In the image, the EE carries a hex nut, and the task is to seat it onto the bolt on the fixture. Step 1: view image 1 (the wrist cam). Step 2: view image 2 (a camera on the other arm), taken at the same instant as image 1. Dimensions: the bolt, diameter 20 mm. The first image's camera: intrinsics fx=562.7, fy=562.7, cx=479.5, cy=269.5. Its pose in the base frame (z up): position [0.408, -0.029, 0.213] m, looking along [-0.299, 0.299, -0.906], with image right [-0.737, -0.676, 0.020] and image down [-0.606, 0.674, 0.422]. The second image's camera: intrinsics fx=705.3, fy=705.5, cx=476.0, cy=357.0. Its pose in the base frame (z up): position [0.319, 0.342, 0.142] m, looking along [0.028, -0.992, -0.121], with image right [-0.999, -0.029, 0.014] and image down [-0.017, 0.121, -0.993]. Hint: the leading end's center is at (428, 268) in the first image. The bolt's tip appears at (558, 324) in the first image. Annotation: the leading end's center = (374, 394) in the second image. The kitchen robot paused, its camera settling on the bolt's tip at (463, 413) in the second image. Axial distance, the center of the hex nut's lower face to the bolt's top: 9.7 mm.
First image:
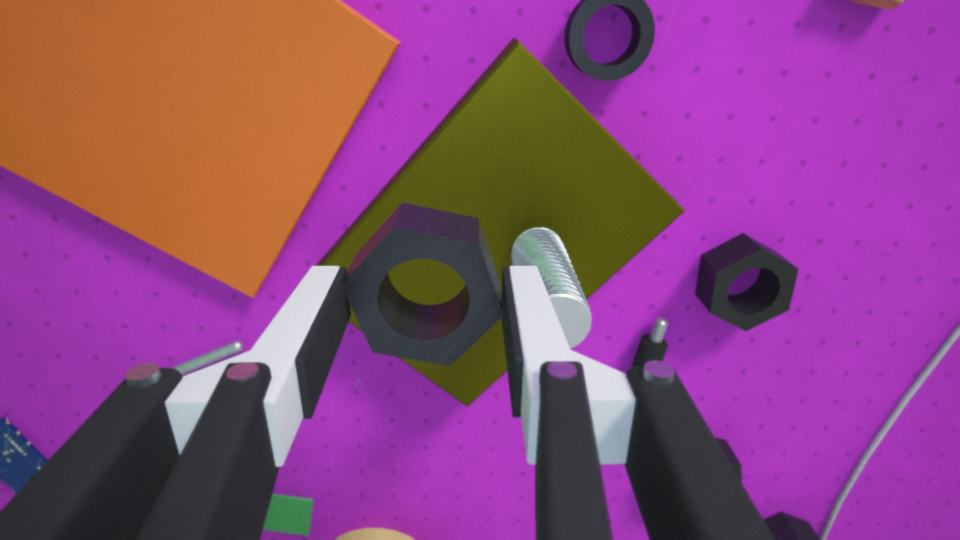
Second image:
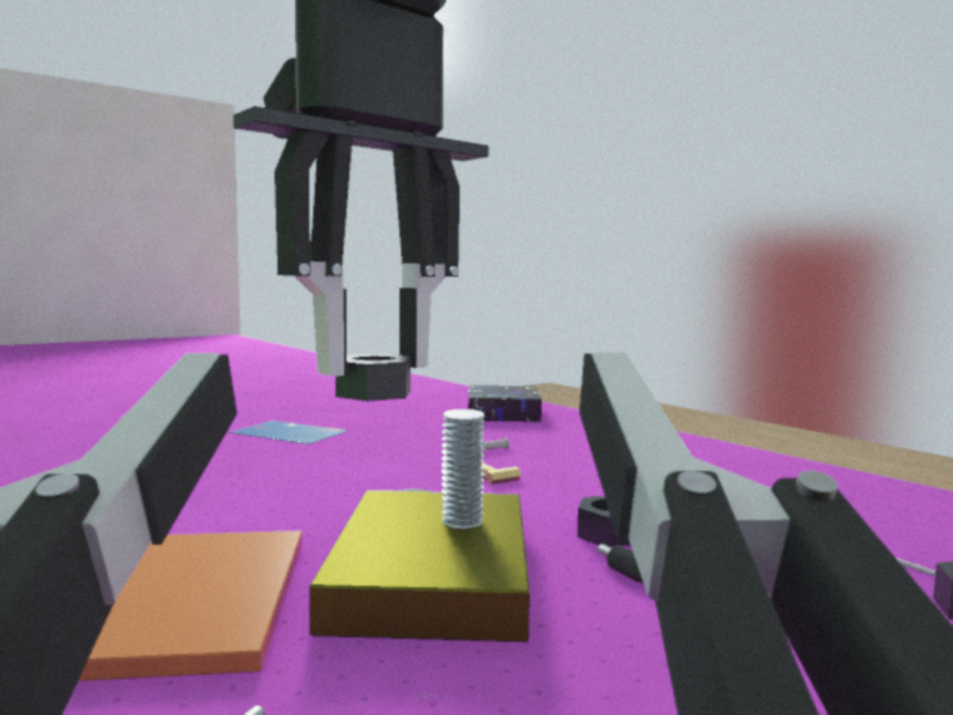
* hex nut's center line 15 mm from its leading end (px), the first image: (424, 296)
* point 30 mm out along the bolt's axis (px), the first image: (577, 388)
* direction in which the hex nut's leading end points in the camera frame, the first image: [-0.02, -0.42, 0.91]
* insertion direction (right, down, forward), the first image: [-0.02, -0.42, 0.91]
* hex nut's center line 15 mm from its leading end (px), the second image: (374, 362)
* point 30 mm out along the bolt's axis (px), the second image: (464, 350)
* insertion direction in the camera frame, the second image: [-0.01, 0.99, 0.12]
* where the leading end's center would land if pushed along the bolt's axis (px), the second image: (374, 415)
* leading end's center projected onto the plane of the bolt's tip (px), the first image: (430, 253)
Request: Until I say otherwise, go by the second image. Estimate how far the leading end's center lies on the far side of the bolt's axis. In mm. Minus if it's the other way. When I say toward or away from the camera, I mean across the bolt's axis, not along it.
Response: -3
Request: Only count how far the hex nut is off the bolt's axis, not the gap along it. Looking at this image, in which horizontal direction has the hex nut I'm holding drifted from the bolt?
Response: To the left.
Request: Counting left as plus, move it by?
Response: -42 mm
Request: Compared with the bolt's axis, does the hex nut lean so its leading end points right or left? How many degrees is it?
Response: 0°
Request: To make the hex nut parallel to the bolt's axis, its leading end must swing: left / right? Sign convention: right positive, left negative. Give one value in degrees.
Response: 0
